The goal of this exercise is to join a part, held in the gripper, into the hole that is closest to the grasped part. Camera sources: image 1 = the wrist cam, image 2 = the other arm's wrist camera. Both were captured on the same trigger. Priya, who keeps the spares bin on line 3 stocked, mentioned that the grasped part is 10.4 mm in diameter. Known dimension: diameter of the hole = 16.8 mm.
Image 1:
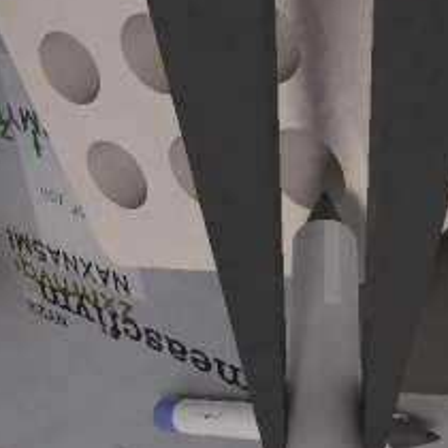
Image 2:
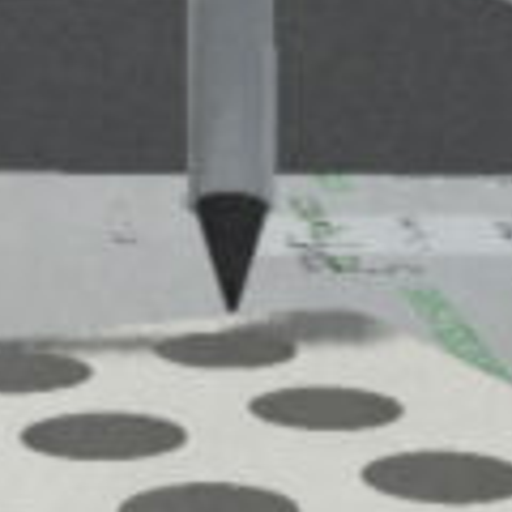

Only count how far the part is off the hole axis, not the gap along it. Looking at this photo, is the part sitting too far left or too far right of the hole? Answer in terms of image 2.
It's sitting too far right.
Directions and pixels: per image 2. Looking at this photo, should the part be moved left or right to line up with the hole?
It should be moved left.
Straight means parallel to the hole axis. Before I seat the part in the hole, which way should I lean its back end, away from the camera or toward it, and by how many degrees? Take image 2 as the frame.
Toward the camera, by 34 degrees.
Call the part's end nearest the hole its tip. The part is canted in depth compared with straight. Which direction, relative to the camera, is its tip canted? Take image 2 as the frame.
Toward the camera
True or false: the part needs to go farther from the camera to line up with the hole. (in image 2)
False
